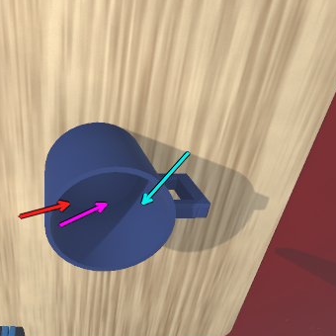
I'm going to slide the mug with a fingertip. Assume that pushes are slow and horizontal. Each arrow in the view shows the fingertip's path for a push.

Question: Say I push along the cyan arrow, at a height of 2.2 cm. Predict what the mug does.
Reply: It slides, and turns clockwise by about 35° (seen from above).
